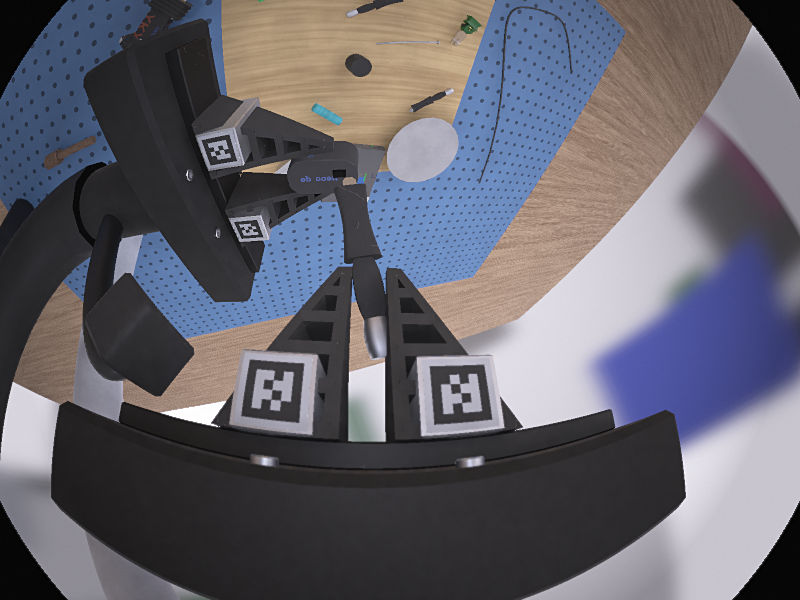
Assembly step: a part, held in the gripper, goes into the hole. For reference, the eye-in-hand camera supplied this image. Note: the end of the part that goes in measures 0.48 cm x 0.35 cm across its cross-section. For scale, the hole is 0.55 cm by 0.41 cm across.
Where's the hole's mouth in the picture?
[339, 173]
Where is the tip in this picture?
[348, 179]
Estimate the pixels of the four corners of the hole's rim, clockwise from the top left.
[332, 169], [346, 169], [346, 177], [332, 177]
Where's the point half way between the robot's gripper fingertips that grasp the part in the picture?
[369, 272]
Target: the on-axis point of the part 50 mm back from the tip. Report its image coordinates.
[372, 305]
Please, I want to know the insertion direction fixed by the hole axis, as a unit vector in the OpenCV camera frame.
[-0.09, -0.88, 0.47]
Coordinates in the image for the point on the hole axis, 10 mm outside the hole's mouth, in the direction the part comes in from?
[337, 188]
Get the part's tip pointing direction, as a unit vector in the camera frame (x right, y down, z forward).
[-0.22, -0.93, 0.28]
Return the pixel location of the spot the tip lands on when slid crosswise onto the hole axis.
[337, 187]
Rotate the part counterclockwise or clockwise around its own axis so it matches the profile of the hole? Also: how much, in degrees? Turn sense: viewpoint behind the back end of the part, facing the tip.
0°
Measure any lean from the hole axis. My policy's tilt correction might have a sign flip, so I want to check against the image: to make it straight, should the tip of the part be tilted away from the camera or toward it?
The tip should be tilted away from the camera.
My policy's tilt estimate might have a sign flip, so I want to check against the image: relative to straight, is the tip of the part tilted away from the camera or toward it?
The tip is tilted toward the camera.
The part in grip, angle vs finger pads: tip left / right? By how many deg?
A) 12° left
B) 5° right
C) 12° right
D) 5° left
A
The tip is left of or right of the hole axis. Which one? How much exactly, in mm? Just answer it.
right, 4 mm
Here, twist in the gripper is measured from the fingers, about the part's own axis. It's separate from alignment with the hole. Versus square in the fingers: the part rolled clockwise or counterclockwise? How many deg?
clockwise, 2°
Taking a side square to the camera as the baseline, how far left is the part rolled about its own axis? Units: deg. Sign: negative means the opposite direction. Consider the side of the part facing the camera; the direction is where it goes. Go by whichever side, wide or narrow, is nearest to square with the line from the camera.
-6
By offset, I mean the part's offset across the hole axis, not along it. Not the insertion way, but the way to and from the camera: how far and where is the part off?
5 mm too close to the camera
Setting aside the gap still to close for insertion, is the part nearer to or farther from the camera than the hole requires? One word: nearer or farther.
nearer
